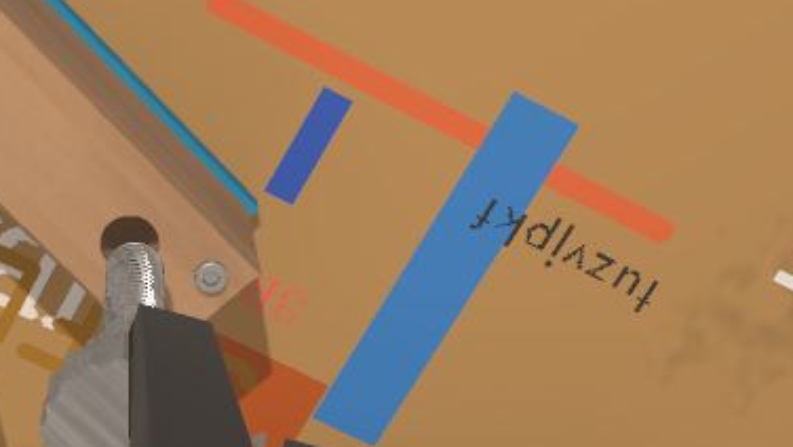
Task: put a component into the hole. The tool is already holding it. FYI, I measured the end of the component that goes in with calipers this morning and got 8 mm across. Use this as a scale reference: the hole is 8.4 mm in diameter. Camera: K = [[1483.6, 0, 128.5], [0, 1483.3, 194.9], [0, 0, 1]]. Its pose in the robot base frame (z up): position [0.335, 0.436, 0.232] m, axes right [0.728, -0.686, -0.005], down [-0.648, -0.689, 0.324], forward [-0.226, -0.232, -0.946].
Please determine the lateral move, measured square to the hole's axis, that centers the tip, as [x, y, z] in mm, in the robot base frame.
[-0.5, 0.6, 0.0]
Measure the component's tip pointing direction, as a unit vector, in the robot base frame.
[0.04, 0.02, -1.00]
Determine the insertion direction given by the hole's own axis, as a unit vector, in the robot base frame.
[0.00, 0.00, -1.00]
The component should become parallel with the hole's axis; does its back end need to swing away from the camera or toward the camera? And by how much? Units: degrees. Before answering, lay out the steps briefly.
Tip at [135, 267]
30 mm back along its center line: [130, 372]
If it were straight, that would be at [135, 362]
The difference has a component of 10.4 px away from the camera
At about 7.77 px/mm, that's 10.4 / 7.77 = 1.3 mm
Its back end leans asin(1.3 / 30) = 2° that way, so its tip points toward the camera
Answer: Toward, 2 degrees
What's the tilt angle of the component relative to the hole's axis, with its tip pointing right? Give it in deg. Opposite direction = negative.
1
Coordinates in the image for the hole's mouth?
[129, 243]
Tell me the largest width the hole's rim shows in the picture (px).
59 px
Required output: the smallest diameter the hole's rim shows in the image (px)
55 px
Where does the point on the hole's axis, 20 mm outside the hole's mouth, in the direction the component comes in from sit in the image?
[129, 298]
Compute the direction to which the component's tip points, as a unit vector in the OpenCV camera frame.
[0.02, -0.37, 0.93]
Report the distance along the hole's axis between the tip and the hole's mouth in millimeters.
9.0 mm
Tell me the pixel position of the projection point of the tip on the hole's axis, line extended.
[129, 267]
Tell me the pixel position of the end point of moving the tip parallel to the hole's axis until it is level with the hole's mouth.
[135, 244]
